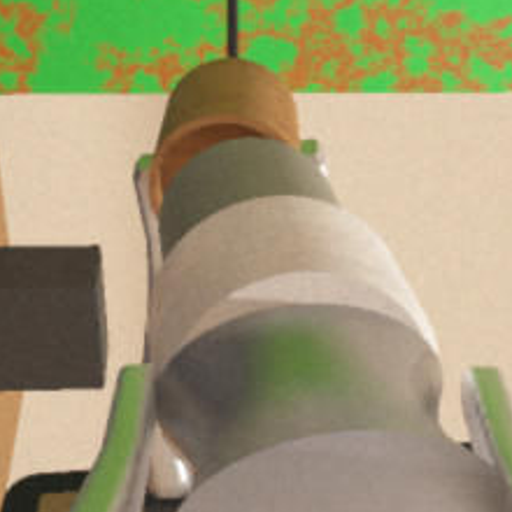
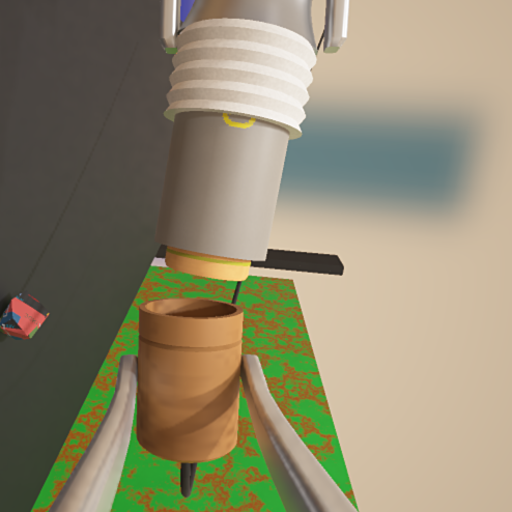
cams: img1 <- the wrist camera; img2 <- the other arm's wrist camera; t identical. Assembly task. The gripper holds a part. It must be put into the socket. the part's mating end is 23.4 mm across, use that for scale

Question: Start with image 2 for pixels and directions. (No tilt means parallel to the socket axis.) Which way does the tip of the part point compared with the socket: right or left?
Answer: Left

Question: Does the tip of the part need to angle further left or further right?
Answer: Further right

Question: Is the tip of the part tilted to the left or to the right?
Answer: The tip is tilted to the left.

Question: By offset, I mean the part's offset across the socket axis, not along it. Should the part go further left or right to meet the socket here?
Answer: left

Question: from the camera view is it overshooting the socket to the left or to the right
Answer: to the right
